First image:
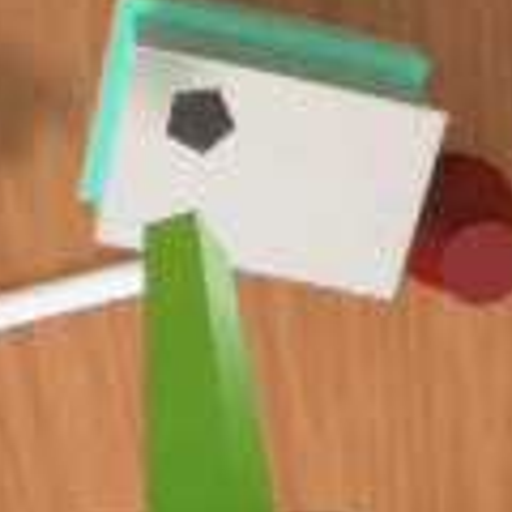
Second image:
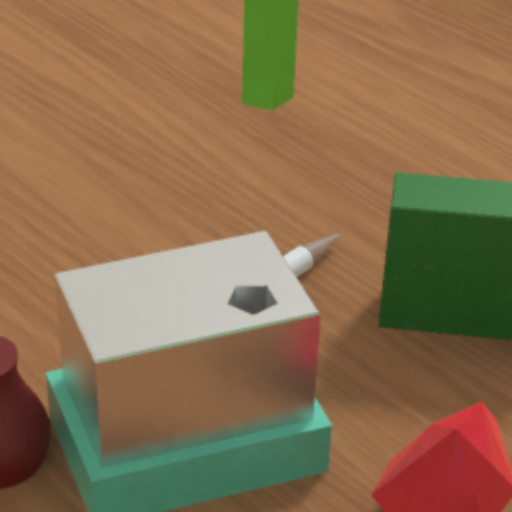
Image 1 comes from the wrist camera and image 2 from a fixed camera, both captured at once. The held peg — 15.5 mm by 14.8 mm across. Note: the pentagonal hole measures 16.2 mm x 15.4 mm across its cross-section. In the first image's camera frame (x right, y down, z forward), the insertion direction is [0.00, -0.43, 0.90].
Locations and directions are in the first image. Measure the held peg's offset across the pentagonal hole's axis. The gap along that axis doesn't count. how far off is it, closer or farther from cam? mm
farther, 5.4 mm
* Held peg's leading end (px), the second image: (265, 97)
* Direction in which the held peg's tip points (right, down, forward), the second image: [0.01, 0.71, 0.70]
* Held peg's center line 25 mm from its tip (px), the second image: (268, 17)
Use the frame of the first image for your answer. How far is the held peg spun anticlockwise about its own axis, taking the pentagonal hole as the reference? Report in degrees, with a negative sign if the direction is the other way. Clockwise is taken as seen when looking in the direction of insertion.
11
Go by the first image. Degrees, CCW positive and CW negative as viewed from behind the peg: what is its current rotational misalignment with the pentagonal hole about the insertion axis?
11°
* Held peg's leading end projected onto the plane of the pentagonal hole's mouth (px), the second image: (258, 281)
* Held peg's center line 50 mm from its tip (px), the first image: (192, 381)
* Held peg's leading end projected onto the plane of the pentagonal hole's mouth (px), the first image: (170, 147)
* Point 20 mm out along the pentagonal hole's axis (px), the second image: (254, 246)
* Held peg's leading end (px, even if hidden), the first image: (180, 250)
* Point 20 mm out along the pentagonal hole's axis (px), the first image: (204, 143)
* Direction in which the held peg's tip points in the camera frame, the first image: [0.00, -0.43, 0.90]
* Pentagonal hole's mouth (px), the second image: (252, 298)
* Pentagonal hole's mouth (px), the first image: (199, 119)
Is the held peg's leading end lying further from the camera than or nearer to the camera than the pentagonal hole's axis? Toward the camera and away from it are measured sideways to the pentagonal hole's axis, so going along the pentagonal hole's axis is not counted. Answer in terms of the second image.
Further
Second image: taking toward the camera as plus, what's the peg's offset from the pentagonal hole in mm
-8.9 mm
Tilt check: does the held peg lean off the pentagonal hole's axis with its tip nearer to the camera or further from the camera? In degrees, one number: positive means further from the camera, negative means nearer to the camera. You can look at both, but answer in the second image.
0
